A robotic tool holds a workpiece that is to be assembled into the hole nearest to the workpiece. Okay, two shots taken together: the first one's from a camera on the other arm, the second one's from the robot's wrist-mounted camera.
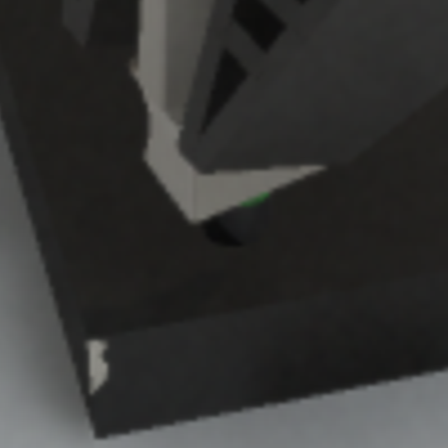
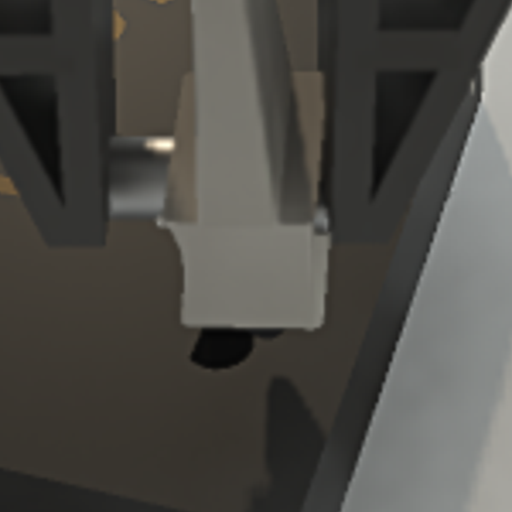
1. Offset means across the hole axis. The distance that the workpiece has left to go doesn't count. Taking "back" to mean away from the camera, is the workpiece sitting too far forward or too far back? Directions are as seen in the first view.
too far forward

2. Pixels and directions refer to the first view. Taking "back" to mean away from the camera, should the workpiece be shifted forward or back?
back

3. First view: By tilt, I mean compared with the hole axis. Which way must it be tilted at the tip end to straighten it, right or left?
left

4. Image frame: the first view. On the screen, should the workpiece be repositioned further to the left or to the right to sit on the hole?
It should be repositioned further to the left.

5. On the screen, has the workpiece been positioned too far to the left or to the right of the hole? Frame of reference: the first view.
It has been positioned too far to the right.

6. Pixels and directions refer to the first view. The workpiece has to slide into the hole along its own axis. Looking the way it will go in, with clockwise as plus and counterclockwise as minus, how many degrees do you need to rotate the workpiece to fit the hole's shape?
+12°
